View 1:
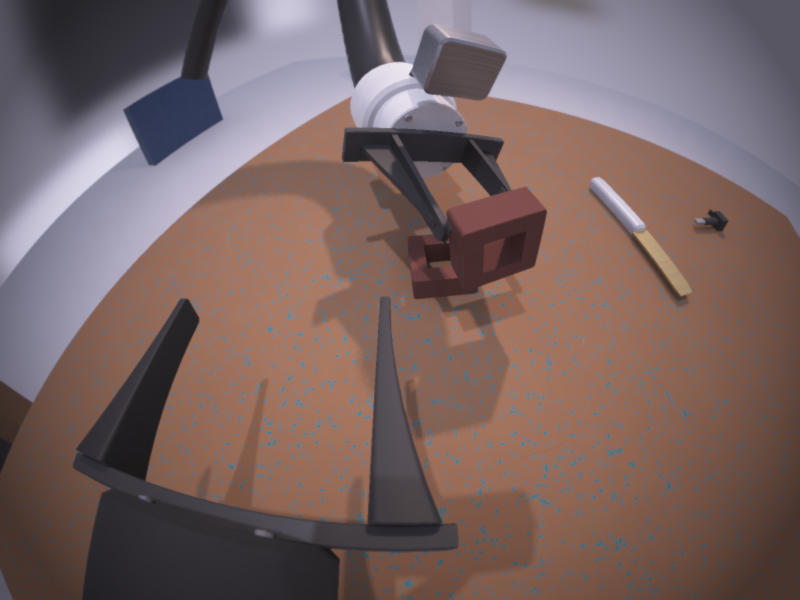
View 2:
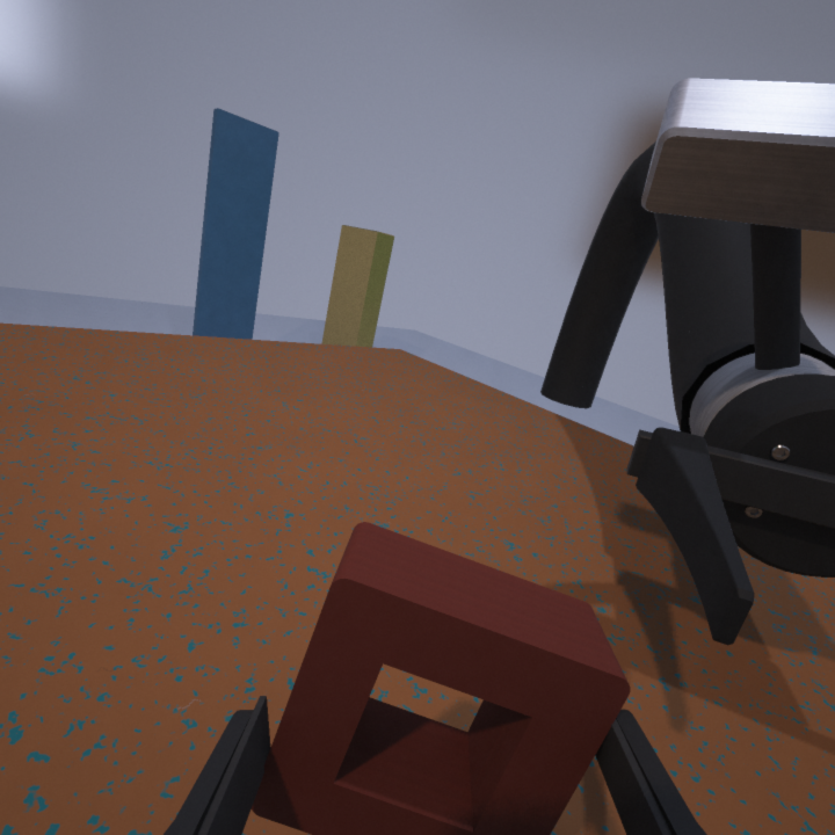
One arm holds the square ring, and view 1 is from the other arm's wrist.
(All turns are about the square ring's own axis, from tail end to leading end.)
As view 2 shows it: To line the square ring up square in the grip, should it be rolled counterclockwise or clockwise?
counterclockwise
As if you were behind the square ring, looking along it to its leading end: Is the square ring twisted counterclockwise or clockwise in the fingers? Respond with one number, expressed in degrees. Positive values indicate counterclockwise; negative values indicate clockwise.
-21
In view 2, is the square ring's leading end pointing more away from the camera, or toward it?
away
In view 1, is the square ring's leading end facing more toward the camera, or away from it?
toward
